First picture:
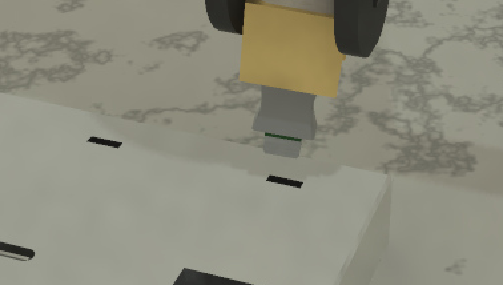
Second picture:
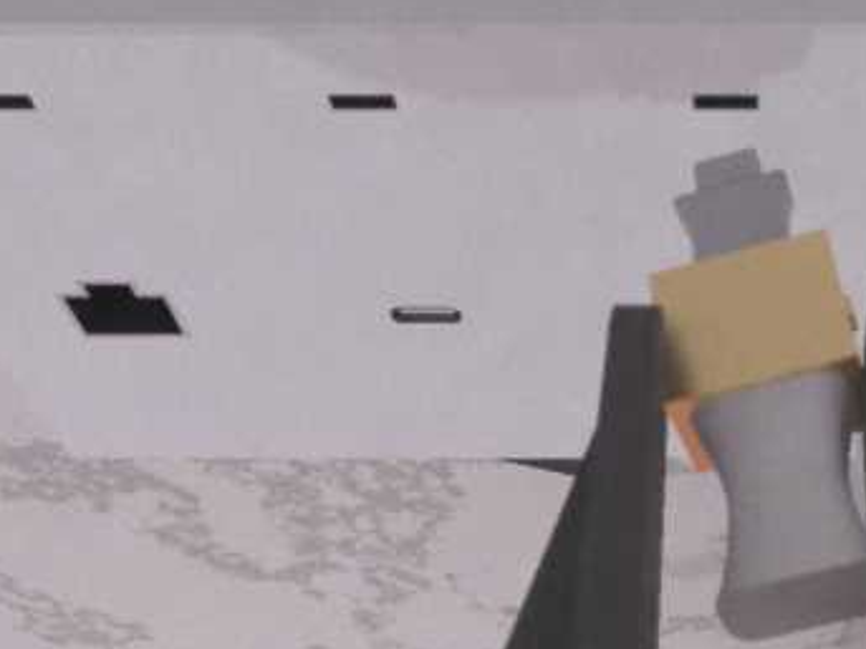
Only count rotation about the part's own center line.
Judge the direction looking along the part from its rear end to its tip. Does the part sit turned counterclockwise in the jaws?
Yes

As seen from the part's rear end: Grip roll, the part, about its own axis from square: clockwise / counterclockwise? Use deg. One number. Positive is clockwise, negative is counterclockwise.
-13
